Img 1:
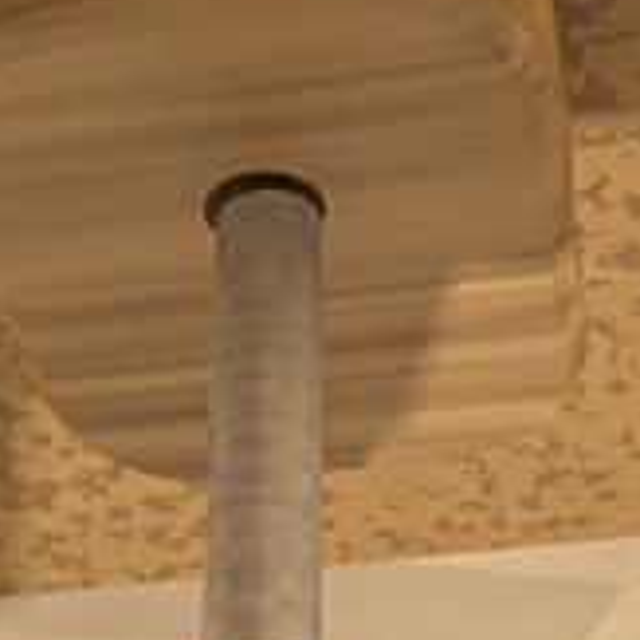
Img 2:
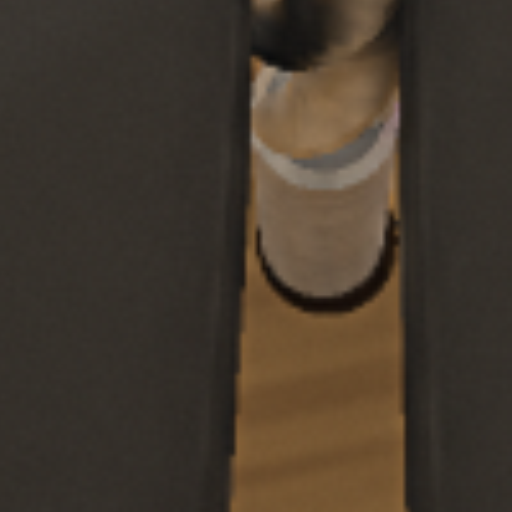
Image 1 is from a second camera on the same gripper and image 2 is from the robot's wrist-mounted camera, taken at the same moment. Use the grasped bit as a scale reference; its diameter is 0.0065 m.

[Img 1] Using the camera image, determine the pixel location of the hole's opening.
(264, 211)

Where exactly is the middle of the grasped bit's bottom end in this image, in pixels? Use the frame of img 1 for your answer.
(269, 217)

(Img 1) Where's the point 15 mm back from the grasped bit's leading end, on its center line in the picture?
(265, 421)

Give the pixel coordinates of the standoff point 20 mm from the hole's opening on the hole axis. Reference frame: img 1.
(259, 490)

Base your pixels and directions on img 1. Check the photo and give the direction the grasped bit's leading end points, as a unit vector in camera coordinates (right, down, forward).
[0.02, -0.83, 0.56]

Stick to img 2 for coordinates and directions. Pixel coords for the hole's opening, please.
(327, 240)

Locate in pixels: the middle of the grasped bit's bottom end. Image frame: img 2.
(322, 233)

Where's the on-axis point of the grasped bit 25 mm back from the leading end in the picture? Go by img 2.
(323, 140)

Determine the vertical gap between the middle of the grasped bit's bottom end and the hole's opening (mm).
0.2 mm

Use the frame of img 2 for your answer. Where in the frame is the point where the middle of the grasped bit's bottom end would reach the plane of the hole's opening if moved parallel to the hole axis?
(322, 233)

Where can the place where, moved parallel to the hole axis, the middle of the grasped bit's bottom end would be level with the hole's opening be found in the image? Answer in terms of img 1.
(269, 215)

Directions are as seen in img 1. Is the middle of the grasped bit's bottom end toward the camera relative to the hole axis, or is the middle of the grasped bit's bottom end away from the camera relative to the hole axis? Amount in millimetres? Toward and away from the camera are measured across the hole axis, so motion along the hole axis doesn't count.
away, 0.3 mm

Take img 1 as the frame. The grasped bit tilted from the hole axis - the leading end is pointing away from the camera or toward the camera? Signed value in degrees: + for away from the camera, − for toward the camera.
0.1

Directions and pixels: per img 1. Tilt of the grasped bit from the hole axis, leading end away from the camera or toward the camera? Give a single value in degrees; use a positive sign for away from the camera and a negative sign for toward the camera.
0.1

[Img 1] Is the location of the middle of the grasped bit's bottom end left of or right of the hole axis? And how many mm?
right, 0.3 mm
